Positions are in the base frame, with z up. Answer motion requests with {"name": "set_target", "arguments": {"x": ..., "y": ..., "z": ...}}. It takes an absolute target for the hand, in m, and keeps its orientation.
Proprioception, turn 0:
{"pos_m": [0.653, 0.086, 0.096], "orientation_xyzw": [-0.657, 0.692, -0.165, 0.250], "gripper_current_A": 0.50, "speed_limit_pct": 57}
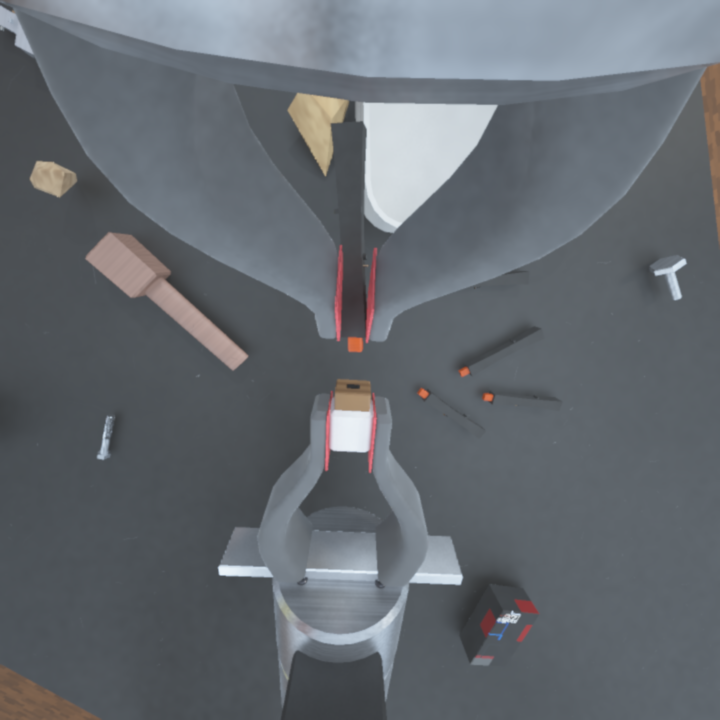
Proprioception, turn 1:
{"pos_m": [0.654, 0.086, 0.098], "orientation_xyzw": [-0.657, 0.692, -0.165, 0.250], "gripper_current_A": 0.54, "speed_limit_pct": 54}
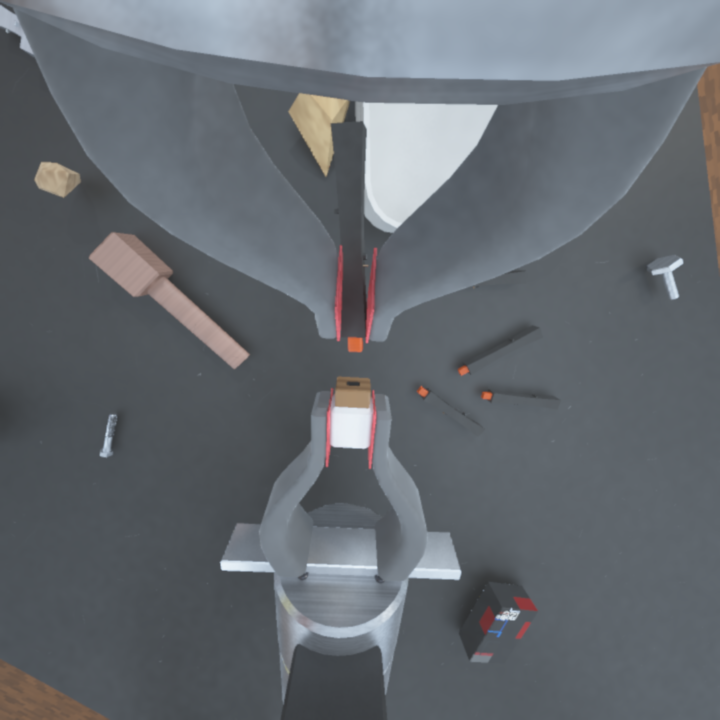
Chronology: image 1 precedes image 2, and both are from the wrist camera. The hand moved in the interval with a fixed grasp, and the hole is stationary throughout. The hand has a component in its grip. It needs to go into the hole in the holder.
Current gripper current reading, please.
0.54 A
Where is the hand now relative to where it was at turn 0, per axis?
[0.001, 0.000, 0.002]
